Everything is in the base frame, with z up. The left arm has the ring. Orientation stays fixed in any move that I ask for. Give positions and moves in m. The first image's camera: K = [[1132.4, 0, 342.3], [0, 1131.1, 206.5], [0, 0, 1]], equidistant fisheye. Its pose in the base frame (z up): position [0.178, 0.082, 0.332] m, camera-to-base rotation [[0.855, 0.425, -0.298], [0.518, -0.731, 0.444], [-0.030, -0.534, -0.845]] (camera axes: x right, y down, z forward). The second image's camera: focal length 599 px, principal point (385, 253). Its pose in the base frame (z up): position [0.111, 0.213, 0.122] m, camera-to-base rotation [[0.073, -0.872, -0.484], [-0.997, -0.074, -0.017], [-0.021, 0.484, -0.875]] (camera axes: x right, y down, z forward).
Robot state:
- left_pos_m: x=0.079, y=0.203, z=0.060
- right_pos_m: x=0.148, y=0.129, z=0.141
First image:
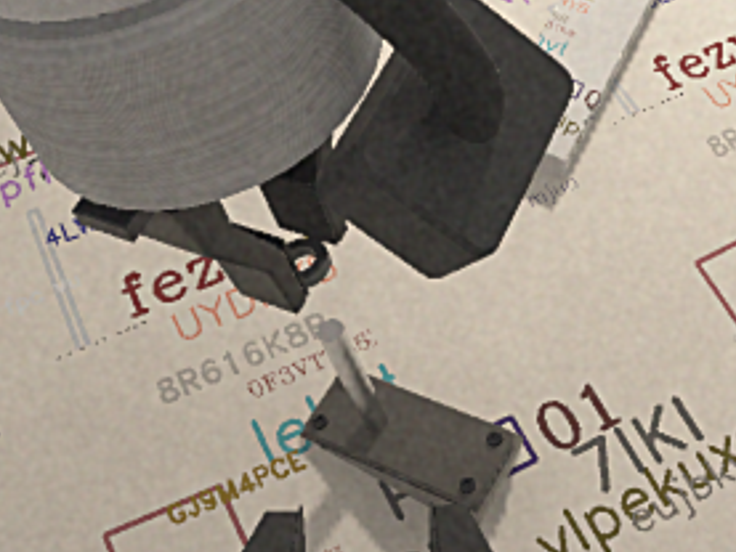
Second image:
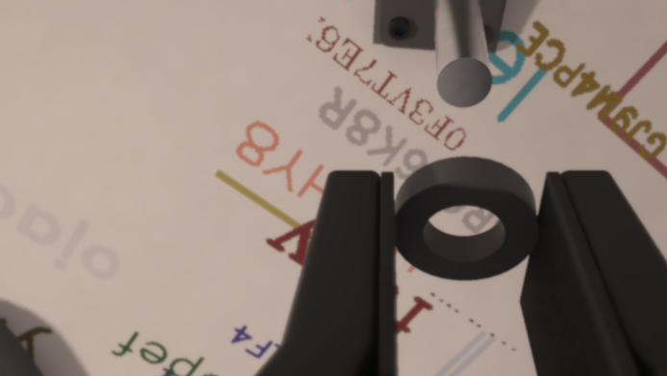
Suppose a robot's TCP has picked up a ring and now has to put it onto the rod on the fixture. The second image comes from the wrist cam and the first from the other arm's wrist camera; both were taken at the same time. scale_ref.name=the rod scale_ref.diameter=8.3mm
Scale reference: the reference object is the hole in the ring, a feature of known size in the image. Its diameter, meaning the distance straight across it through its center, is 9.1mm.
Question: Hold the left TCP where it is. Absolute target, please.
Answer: x=0.079, y=0.203, z=0.060

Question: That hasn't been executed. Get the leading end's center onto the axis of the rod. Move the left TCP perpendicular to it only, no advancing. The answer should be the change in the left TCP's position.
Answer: x=0.000, y=-0.002, z=0.000
